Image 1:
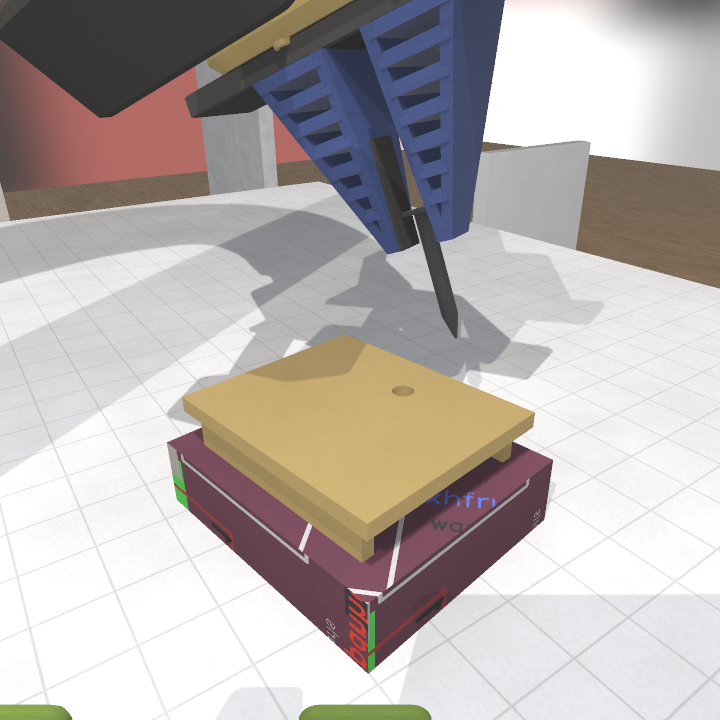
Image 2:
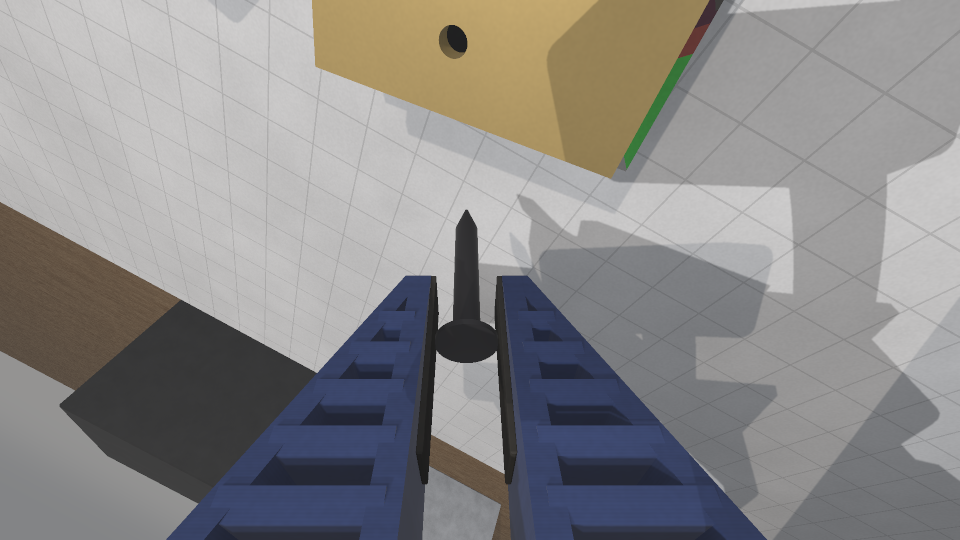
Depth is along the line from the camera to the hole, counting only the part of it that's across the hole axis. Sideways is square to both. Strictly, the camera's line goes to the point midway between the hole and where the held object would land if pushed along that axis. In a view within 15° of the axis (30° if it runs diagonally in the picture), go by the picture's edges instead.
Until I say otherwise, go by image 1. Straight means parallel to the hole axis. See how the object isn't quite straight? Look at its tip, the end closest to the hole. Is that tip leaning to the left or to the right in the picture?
Right
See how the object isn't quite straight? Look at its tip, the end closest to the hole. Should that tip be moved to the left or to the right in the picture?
Left
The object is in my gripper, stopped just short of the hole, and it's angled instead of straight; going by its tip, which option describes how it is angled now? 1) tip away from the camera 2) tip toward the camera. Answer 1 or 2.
2
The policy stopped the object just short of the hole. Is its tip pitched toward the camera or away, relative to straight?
Its tip is pitched toward the camera.
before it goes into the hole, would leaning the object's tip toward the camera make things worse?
yes
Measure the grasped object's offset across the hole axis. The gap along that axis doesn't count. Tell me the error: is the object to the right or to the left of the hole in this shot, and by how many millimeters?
To the right, 12.5 millimeters
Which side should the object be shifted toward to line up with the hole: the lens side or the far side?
the lens side
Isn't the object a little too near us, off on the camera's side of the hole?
No
